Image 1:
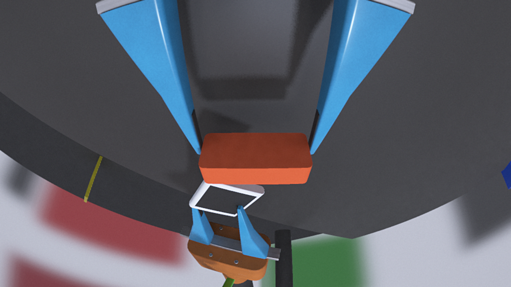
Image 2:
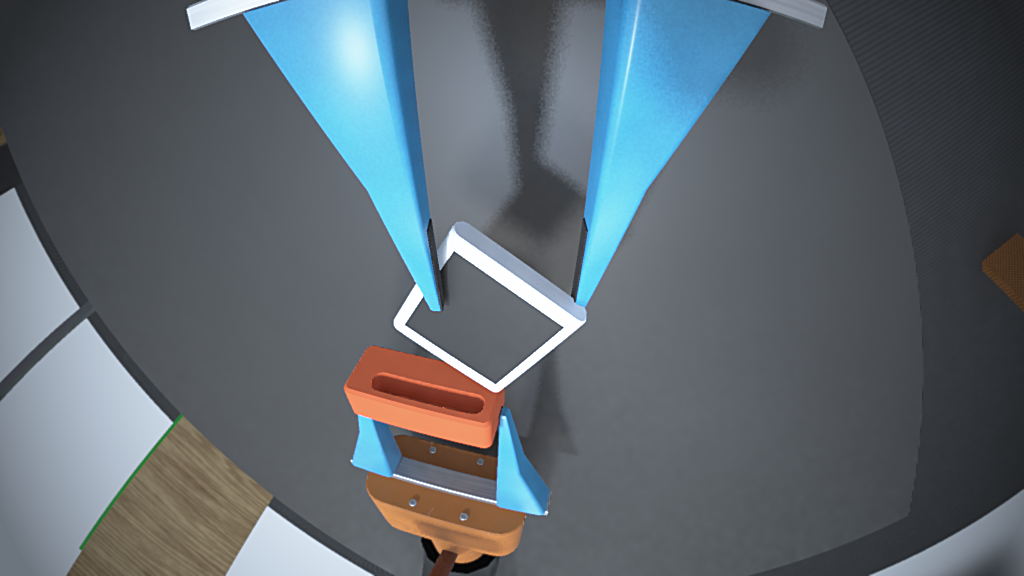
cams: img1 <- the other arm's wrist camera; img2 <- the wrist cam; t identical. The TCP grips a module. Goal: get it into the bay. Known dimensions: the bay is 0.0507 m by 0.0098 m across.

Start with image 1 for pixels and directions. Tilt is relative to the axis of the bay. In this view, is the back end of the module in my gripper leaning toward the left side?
Yes

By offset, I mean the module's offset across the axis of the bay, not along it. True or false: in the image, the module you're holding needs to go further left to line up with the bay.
False

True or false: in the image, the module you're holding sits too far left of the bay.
True

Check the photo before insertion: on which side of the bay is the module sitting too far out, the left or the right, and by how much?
The left, 10 mm

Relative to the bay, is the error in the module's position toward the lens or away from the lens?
Away from the lens

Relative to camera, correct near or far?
Near

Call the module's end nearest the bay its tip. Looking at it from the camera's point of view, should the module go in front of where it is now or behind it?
front
